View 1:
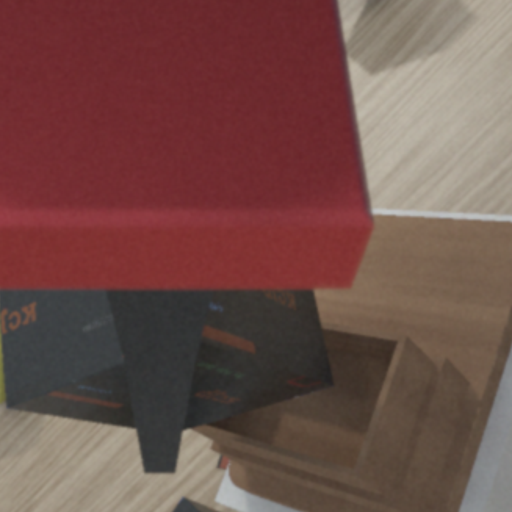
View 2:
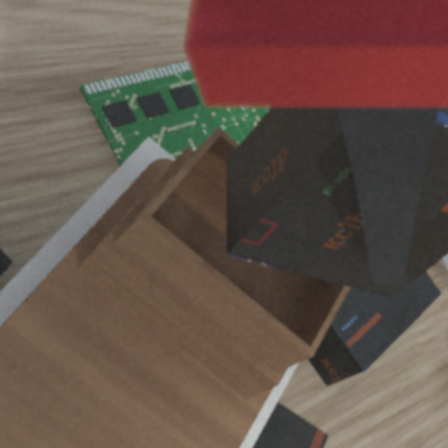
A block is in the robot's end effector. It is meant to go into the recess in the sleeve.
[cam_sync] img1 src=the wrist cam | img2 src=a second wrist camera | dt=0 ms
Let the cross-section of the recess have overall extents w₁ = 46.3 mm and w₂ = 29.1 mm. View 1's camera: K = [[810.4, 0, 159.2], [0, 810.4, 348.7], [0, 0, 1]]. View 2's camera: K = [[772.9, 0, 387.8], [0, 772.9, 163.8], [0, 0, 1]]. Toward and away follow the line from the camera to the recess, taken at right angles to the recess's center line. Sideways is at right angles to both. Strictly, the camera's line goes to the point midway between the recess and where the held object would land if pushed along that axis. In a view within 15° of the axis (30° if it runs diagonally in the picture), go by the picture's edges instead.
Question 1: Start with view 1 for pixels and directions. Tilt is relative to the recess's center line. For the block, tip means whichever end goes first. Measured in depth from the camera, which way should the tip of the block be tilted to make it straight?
Toward the camera

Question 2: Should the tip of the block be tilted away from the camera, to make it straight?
No

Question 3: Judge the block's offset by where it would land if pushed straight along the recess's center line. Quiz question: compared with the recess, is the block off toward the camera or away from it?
Away from it

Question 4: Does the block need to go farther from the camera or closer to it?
Closer to the camera, by 4.7 mm.

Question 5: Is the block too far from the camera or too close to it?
Too far from the camera, by 4.7 mm.

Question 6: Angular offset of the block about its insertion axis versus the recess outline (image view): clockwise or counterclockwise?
counterclockwise

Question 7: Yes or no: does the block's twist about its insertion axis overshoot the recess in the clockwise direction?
No

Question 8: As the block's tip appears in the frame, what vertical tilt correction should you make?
Tip tilted down

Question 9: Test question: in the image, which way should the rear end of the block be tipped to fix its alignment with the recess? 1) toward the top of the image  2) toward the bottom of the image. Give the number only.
1

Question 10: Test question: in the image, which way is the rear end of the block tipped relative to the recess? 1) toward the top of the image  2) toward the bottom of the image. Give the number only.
2
